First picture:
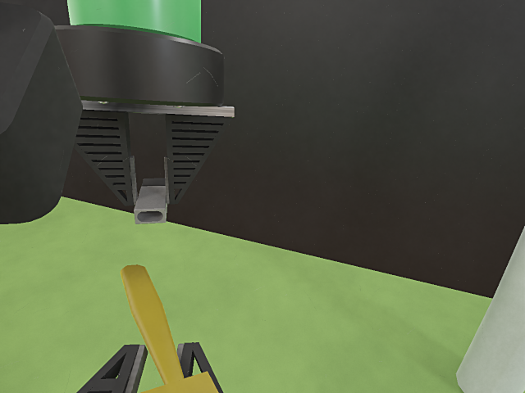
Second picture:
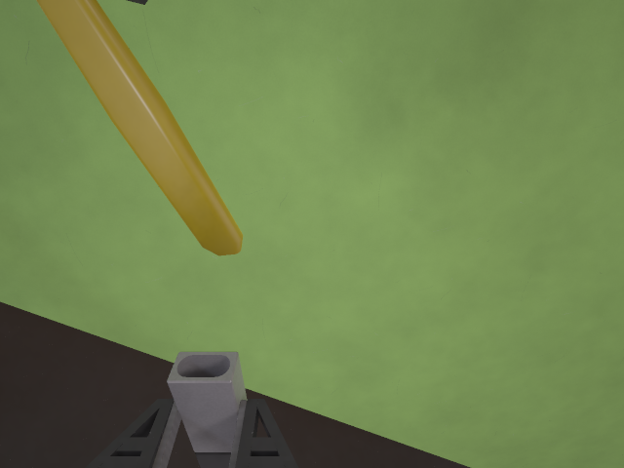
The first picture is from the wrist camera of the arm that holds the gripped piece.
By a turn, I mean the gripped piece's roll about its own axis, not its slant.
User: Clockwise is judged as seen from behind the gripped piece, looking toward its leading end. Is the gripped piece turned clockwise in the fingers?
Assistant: Yes
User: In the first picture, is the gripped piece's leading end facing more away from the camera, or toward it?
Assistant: Away
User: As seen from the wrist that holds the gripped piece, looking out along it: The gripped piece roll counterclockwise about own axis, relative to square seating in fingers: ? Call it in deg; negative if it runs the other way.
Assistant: -11
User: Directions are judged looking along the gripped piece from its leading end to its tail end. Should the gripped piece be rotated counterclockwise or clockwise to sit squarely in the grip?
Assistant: Clockwise
